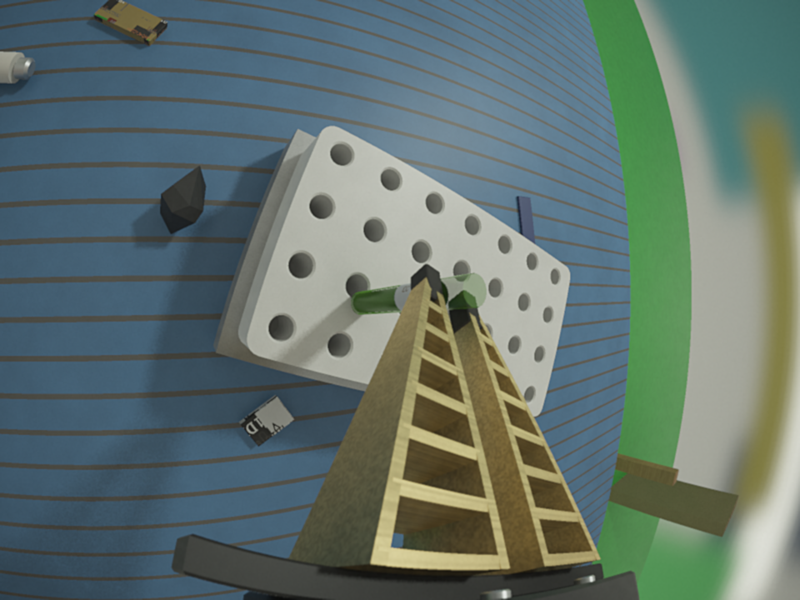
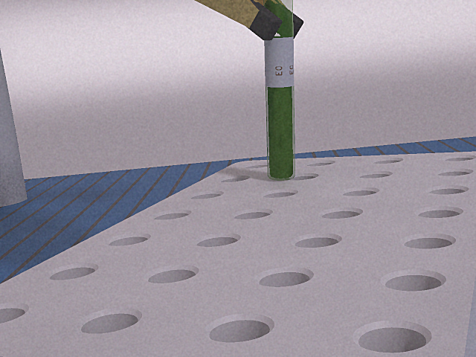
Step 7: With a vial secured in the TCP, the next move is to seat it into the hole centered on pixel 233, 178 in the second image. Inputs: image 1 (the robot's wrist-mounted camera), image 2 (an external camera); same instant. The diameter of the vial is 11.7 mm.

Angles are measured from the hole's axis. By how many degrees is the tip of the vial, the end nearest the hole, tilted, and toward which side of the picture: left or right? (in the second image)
4° to the left
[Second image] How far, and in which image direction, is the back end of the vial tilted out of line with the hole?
4° to the right
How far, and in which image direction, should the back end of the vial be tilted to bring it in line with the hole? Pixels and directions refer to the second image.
4° to the left
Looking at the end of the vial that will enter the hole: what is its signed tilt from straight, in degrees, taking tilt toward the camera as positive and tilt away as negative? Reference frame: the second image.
-5°
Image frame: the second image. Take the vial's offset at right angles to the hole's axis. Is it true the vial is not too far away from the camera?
Yes
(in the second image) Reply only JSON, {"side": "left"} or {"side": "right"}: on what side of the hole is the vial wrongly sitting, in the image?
{"side": "right"}
